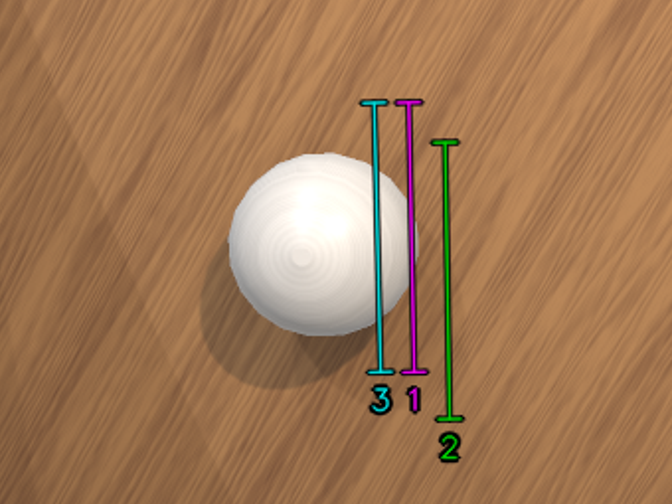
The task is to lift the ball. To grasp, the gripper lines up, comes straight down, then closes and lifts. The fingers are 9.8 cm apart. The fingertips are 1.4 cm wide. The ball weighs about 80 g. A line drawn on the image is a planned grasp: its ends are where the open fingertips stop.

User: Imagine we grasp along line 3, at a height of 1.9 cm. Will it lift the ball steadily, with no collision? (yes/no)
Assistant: yes
